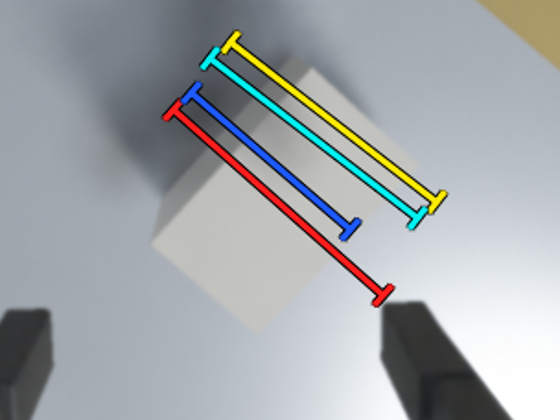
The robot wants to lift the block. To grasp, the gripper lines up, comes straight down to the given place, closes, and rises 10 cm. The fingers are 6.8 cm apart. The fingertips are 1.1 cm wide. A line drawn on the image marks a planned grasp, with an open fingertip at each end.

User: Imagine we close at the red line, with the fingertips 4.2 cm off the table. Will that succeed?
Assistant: No
